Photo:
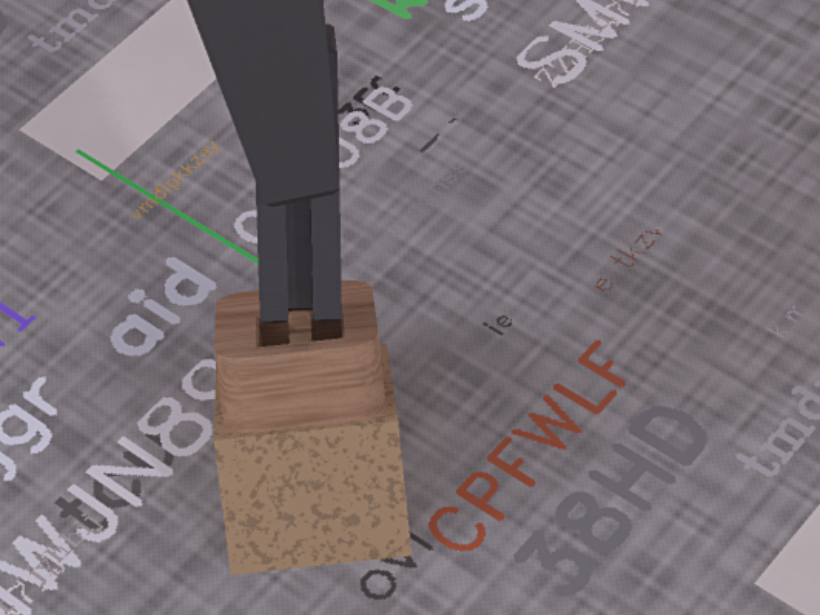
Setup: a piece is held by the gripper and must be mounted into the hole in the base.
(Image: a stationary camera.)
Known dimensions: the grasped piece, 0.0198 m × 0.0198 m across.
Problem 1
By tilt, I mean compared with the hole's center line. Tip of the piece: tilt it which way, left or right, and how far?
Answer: 5° to the right
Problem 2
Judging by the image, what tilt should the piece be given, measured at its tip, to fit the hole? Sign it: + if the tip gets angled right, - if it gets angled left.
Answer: 5°
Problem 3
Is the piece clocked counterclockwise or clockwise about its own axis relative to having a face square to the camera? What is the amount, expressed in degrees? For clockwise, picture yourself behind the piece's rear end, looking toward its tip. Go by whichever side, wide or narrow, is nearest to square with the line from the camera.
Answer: 1 degree counterclockwise
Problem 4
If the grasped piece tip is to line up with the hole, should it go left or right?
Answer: Left
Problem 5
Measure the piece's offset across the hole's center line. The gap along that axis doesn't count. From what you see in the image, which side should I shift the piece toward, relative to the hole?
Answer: The left
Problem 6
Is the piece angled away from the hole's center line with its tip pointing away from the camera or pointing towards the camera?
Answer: Away
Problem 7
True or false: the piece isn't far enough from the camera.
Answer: True
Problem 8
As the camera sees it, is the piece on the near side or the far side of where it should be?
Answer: the near side
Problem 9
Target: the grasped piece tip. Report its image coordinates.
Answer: [300, 307]
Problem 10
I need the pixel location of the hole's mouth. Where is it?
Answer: [299, 326]
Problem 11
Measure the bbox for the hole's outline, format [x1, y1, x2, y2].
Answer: [258, 307, 341, 346]
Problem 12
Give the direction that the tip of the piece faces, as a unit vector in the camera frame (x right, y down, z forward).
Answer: [0.02, 0.91, 0.41]
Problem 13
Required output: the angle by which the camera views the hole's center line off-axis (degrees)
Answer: 68
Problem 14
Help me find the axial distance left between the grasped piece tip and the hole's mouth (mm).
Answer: 5.9
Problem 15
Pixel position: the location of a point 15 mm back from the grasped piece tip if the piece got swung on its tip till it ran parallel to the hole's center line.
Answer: [293, 250]
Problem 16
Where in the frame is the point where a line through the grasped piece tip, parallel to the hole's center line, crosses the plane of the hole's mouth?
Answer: [302, 330]
